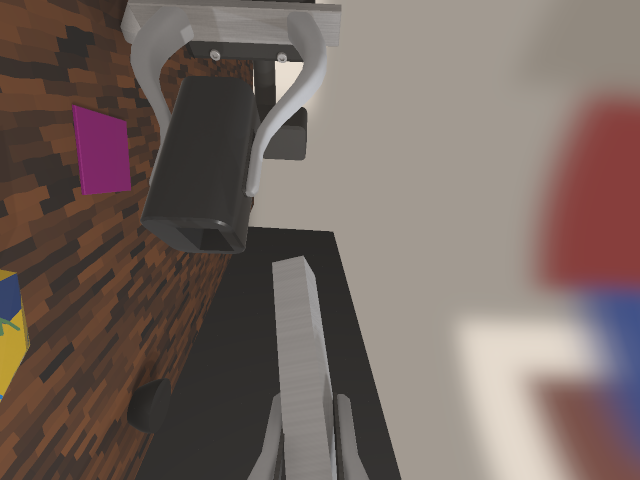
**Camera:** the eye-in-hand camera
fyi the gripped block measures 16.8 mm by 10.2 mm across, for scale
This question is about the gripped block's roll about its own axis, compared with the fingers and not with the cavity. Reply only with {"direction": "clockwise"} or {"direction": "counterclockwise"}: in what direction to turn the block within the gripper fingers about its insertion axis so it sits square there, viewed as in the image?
{"direction": "clockwise"}
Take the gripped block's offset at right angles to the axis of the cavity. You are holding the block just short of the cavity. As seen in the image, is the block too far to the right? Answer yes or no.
Yes
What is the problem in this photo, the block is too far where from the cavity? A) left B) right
B
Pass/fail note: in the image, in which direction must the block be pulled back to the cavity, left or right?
Left
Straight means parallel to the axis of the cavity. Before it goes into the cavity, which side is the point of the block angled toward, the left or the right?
It's angled toward the left.
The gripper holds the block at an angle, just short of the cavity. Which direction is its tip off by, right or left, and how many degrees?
Left, 7 degrees
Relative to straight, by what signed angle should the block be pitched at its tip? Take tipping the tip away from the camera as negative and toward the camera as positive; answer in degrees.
+11°
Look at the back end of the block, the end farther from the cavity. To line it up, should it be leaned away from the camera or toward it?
Away
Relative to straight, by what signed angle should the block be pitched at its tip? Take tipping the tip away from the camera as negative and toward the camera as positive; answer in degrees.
+11°
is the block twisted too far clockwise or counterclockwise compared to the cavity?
counterclockwise
